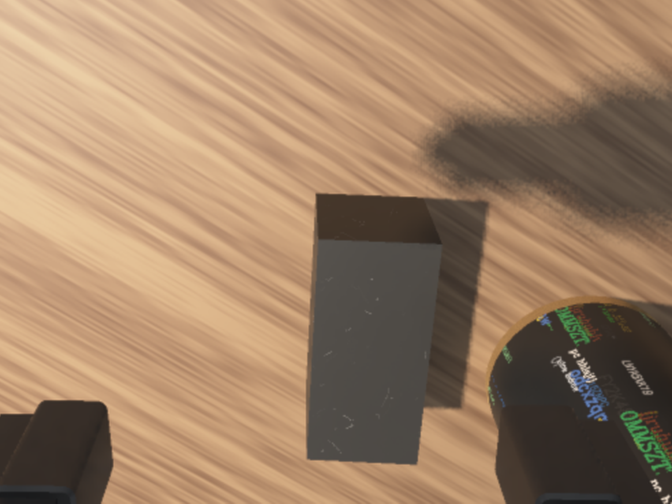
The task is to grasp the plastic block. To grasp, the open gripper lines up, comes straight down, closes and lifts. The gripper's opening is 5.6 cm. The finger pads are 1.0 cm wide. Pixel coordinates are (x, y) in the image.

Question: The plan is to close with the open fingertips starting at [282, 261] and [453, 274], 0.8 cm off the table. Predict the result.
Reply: It's held firmly, and lifts cleanly.
